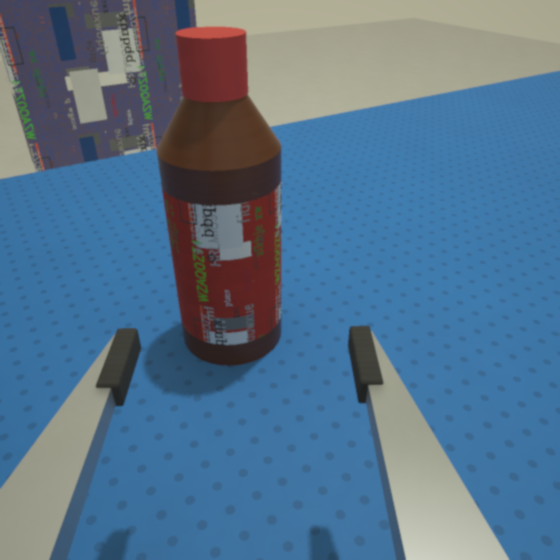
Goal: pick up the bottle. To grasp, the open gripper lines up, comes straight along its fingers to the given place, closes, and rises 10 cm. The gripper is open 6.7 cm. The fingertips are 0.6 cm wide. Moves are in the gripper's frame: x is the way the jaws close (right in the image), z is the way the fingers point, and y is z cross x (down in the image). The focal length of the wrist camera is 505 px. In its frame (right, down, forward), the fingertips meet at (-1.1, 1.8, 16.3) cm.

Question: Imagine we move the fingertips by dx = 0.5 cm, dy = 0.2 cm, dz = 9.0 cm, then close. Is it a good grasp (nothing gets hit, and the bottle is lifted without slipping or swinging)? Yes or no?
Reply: No
